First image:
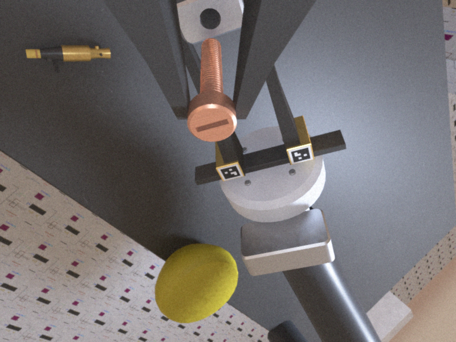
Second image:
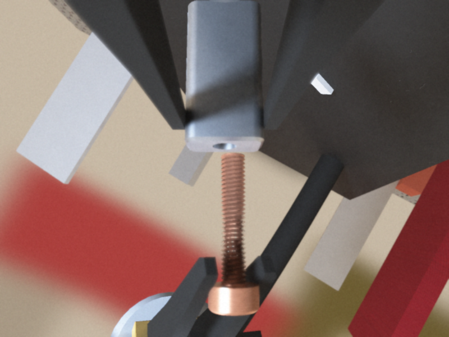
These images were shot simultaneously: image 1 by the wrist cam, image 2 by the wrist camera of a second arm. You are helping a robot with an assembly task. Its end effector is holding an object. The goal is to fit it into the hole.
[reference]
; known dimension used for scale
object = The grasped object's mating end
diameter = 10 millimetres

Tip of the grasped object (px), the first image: [211, 46]
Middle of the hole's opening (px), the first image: [210, 19]
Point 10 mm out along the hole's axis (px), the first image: [210, 28]
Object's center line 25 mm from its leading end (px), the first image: [211, 75]
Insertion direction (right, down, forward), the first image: [-0.04, -0.75, 0.65]
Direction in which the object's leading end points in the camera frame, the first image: [-0.04, -0.75, 0.66]
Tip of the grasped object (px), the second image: [232, 155]
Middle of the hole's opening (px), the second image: [224, 146]
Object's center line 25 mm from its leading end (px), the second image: [233, 217]
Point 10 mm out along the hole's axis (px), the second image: [224, 168]
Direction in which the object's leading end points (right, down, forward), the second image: [0.00, -0.98, 0.20]
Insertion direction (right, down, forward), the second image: [0.00, -0.98, 0.20]
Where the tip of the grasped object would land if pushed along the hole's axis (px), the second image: [232, 139]
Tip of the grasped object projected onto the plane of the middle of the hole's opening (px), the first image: [211, 40]

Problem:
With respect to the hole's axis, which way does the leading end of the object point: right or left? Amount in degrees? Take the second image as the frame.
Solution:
0°

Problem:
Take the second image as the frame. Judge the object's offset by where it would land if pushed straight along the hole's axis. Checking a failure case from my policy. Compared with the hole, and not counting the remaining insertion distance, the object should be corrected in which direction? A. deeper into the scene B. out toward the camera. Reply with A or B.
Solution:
A

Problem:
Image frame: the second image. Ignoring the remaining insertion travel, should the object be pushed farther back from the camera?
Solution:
Yes.

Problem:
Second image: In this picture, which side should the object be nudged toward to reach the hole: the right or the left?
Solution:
It should be nudged toward the left.

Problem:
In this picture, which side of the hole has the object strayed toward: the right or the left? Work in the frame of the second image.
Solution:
It has strayed toward the right.
